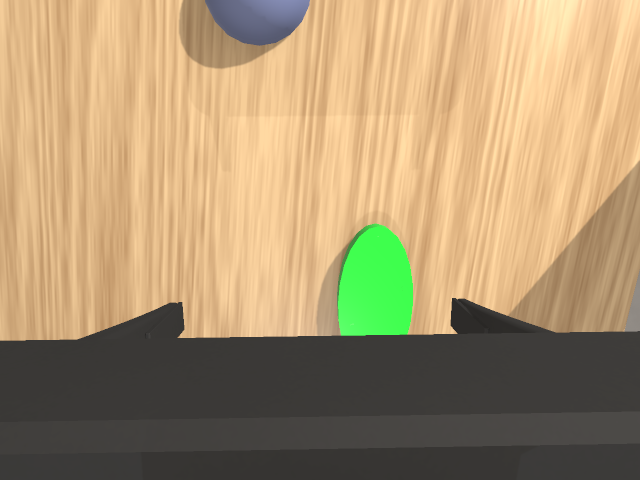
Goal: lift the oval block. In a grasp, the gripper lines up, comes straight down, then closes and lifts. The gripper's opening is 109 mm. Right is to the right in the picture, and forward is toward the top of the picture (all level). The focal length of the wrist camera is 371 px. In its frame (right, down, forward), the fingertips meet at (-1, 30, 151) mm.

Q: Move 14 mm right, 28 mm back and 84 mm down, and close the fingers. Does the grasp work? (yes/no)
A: no

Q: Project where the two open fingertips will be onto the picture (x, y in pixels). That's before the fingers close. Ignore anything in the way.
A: (254, 307) and (423, 305)

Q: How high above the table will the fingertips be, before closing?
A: 16 mm

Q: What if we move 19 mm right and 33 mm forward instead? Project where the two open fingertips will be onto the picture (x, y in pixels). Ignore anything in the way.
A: (226, 236) and (503, 233)

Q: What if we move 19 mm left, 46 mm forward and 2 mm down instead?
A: (127, 202) and (407, 198)
